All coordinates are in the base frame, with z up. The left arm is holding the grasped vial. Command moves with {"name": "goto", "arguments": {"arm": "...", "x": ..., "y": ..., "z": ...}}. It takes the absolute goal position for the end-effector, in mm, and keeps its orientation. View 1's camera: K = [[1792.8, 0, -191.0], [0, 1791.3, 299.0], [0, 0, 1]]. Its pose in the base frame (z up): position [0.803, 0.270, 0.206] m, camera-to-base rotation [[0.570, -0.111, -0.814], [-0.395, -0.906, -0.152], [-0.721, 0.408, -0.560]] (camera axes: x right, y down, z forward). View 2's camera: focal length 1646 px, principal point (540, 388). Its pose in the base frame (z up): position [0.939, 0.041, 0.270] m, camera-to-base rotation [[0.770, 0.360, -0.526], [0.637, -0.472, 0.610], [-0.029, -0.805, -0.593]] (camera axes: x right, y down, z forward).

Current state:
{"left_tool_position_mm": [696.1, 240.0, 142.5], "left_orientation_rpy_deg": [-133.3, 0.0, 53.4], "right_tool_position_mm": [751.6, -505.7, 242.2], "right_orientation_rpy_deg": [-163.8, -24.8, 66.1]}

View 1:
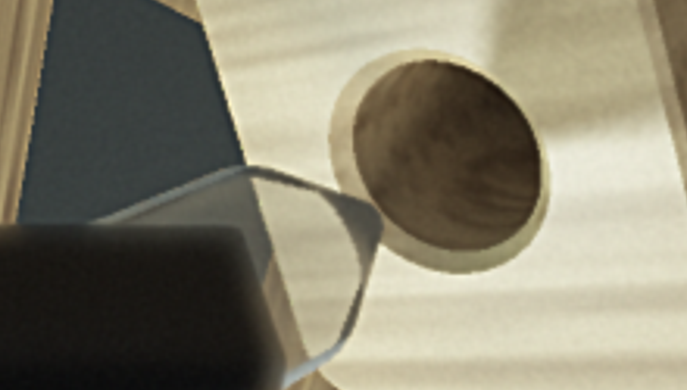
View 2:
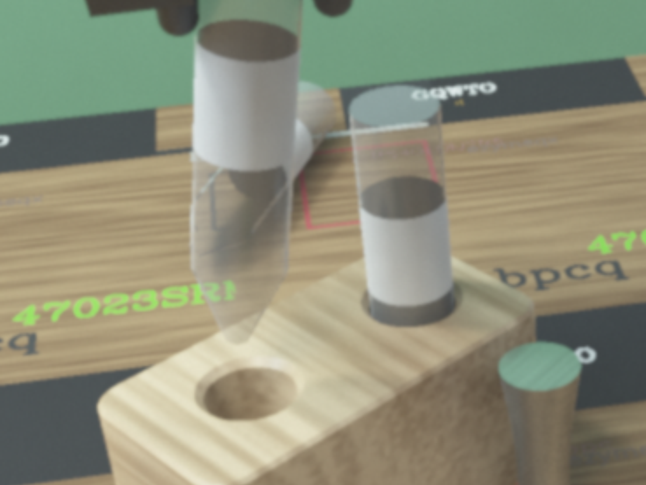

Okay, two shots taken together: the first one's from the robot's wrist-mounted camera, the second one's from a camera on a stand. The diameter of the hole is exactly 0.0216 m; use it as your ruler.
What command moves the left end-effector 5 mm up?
{"name": "goto", "arguments": {"arm": "left", "x": 696.1, "y": 240.0, "z": 147.5}}
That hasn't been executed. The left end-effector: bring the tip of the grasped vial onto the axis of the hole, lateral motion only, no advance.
{"name": "goto", "arguments": {"arm": "left", "x": 696.5, "y": 240.9, "z": 142.5}}
